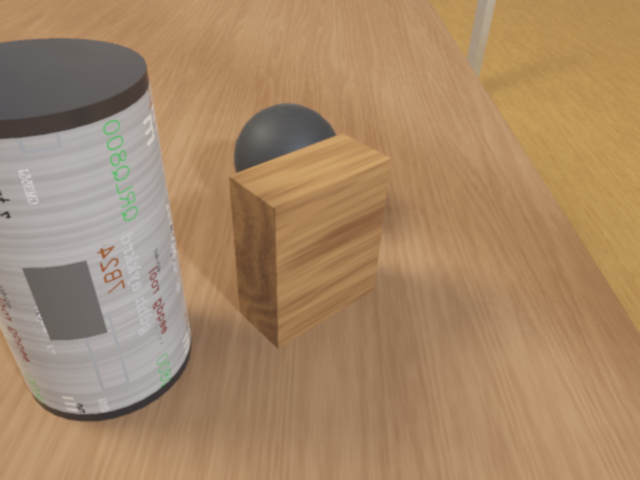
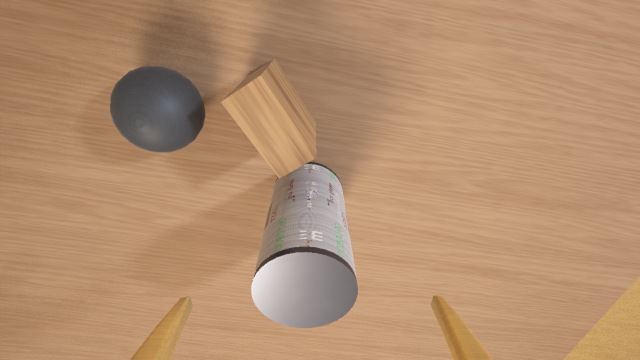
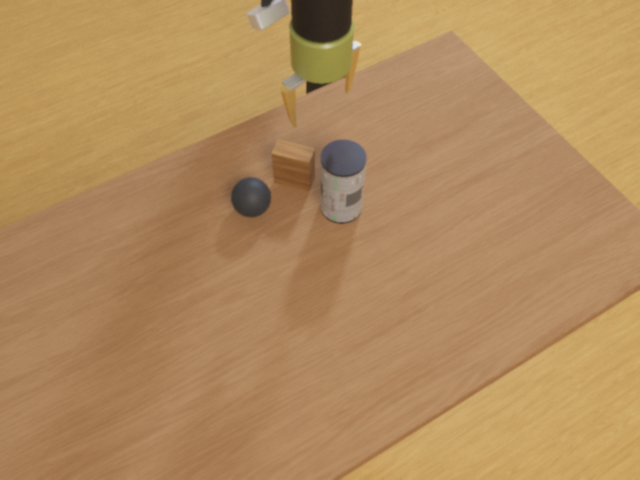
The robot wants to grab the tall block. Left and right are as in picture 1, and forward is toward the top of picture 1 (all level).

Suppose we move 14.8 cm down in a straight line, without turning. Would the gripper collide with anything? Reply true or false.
true
